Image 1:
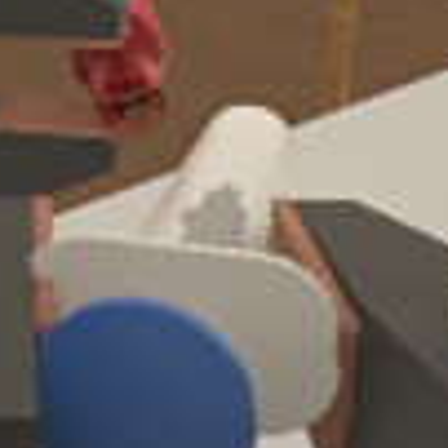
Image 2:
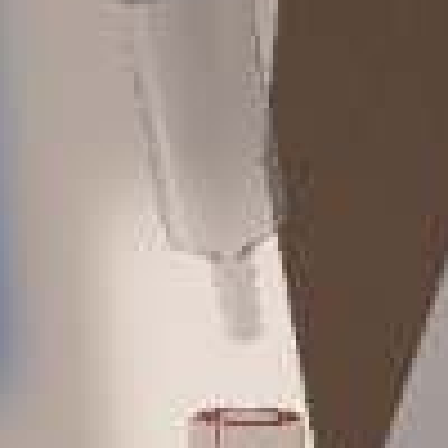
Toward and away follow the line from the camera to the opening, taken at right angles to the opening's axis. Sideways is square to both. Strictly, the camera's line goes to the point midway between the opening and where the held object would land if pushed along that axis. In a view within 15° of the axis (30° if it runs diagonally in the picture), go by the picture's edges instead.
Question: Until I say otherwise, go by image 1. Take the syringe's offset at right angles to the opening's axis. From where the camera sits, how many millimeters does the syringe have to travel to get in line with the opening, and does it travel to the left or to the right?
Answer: 17.1 mm, to the left
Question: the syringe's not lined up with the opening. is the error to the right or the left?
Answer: to the right
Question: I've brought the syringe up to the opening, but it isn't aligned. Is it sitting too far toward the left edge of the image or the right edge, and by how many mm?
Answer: The right edge, 17.1 mm
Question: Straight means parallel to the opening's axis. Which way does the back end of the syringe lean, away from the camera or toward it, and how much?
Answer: Toward the camera, 18 degrees.
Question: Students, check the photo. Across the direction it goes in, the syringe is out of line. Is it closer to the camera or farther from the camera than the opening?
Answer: Farther
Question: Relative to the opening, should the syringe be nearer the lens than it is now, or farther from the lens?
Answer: Nearer
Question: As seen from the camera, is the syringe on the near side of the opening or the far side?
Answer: far
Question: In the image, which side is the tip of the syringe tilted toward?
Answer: Right
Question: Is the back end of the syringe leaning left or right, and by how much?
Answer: Left, 11°
